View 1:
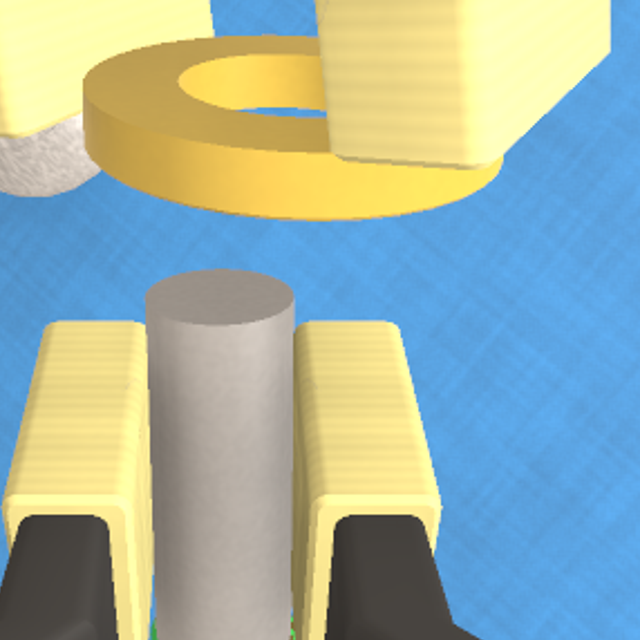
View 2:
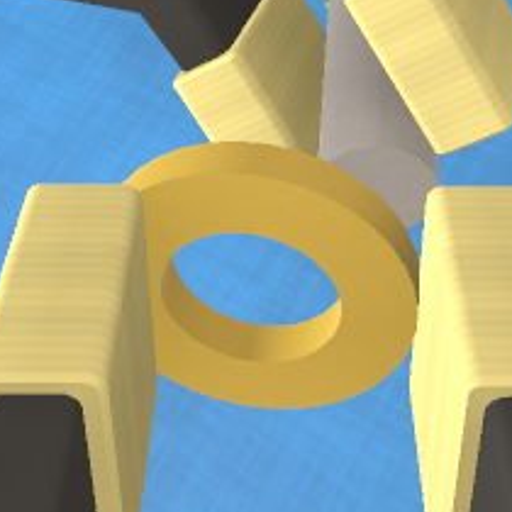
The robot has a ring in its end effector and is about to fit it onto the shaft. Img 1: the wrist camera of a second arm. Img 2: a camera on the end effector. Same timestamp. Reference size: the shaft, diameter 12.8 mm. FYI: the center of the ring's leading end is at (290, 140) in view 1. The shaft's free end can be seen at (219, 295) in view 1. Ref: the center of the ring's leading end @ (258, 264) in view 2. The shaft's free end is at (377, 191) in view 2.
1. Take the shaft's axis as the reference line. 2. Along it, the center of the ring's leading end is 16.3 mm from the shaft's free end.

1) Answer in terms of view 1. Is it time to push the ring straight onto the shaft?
Not yet. Tilt the ring's back end 2° left and 6° away from the camera, pivoting on its leading end. Move the ring 5.5 mm left and 11.6 mm away from the camera. Then push it straight on.
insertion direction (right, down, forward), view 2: [0.08, -0.60, 0.79]
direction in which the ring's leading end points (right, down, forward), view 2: [0.16, -0.54, 0.82]
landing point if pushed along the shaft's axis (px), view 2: (273, 138)
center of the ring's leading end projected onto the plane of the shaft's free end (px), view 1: (288, 354)
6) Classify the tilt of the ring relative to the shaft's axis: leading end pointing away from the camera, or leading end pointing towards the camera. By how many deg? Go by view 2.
away, 4°
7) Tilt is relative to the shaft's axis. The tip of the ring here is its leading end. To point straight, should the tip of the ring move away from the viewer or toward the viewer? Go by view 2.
toward
